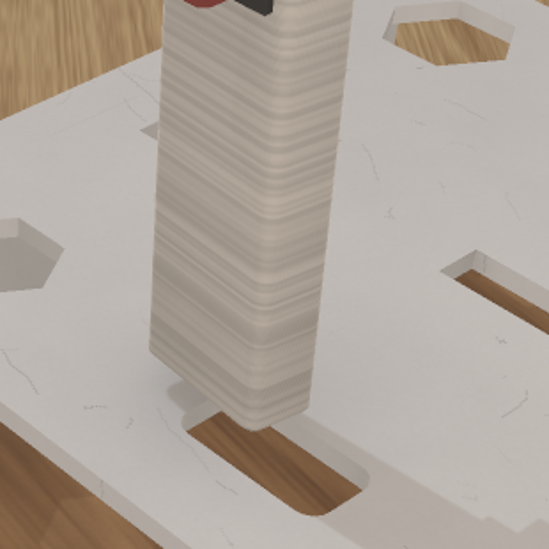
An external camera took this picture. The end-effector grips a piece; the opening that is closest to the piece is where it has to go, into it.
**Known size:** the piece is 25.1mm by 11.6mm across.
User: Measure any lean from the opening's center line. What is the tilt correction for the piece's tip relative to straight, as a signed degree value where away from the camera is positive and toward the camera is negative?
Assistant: +3°
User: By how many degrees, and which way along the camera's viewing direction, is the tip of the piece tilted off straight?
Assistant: 3° toward the camera
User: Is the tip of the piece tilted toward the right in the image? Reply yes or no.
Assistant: yes
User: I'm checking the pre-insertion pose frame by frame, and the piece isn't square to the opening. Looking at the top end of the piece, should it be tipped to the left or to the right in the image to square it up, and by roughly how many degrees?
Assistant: To the right, about 2°
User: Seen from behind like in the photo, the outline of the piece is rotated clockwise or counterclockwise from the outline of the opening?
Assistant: clockwise
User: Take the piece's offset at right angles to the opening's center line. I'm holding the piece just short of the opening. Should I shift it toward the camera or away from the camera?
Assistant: I should shift it toward the camera.
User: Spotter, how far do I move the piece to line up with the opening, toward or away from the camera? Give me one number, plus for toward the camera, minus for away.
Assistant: +7.3 mm
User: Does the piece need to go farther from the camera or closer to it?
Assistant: Closer to the camera, by 7.3 mm.
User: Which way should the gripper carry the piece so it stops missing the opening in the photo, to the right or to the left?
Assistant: It should carry it to the right.
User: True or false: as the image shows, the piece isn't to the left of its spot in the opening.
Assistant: False
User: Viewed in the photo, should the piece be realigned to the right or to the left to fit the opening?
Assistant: Right
